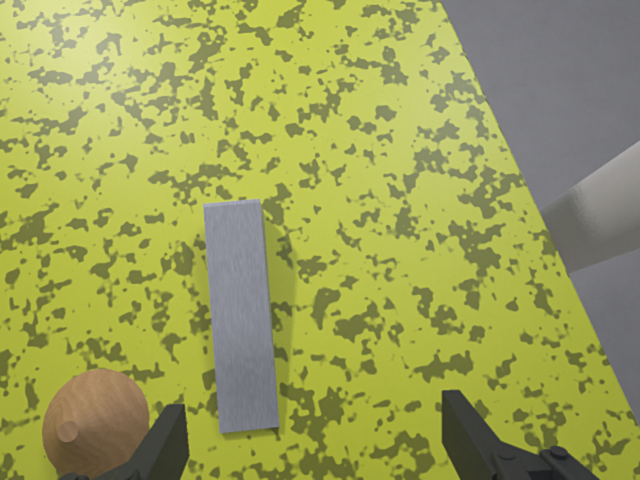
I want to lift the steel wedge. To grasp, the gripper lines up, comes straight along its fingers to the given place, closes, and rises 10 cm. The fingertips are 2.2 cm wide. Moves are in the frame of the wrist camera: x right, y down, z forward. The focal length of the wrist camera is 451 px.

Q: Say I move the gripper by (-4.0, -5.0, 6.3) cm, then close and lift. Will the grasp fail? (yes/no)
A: no

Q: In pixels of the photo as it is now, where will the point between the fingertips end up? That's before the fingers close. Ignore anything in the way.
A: (238, 276)
